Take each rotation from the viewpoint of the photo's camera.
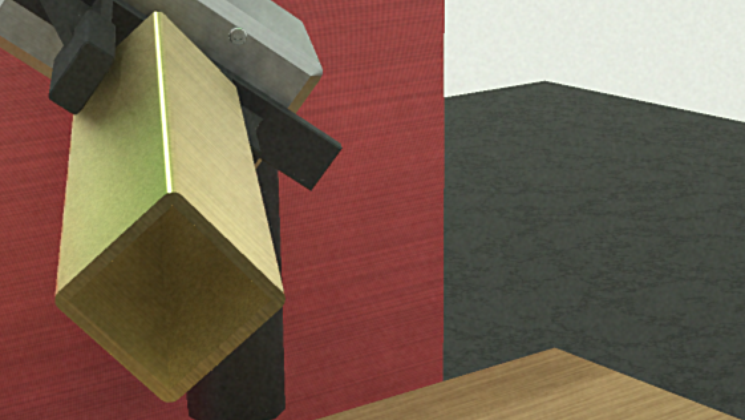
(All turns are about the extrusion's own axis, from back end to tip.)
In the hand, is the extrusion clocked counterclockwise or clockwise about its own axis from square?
clockwise

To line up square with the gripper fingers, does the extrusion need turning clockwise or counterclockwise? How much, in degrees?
counterclockwise, 12°
